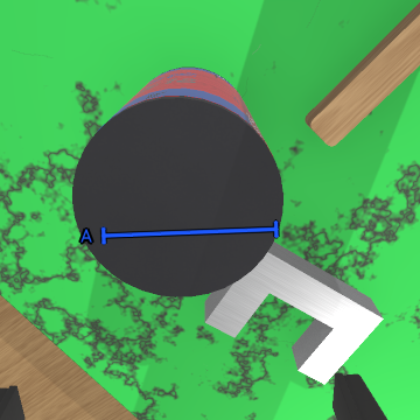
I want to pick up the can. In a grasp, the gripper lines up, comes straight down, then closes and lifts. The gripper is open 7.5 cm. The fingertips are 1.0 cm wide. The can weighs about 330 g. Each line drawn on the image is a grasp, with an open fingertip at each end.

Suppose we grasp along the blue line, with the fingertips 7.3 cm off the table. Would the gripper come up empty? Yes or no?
Yes
